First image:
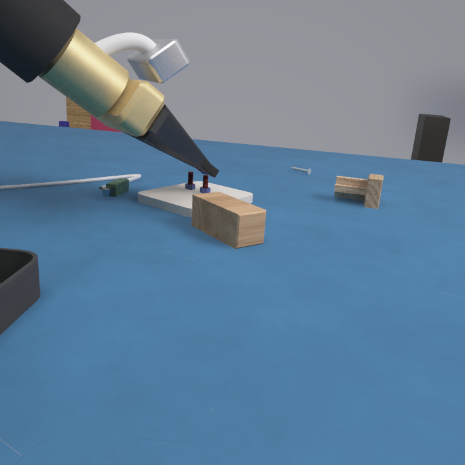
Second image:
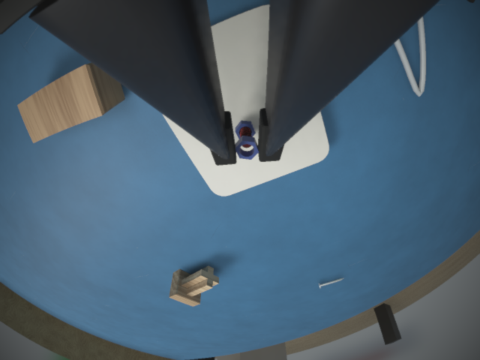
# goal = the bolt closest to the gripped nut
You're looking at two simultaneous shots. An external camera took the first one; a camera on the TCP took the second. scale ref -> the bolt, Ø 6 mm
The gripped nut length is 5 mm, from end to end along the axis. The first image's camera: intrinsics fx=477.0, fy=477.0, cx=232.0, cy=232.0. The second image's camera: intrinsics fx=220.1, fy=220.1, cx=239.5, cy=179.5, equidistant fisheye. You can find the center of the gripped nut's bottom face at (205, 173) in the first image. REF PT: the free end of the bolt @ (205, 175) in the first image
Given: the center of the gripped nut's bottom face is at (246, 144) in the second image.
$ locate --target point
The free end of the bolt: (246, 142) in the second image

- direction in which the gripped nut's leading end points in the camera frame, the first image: [-0.15, 0.93, 0.33]
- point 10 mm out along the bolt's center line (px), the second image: (248, 152)
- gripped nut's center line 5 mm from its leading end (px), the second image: (246, 150)
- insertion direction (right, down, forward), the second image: [-0.03, -0.59, 0.81]
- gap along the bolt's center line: 1.8 mm
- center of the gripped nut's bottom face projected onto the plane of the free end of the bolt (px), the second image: (246, 143)
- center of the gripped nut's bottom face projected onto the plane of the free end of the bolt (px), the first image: (205, 175)

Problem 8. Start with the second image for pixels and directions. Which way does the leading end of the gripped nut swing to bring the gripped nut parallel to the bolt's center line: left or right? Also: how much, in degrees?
left, 4 deg

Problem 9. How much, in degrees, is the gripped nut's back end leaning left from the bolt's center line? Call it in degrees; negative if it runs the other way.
4
